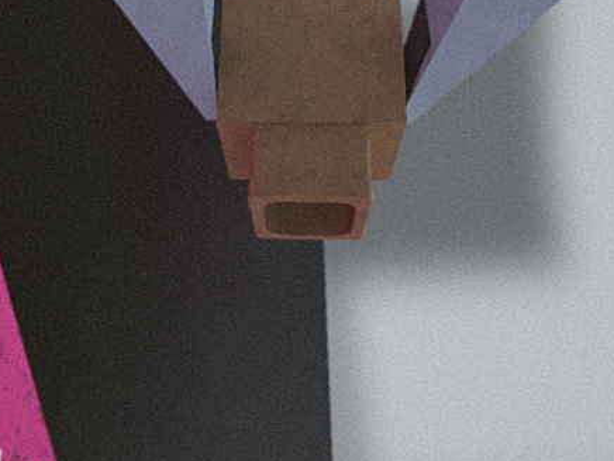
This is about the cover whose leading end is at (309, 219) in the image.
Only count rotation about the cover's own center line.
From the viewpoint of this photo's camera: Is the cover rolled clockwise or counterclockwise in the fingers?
counterclockwise

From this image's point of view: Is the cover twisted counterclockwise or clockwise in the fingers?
counterclockwise
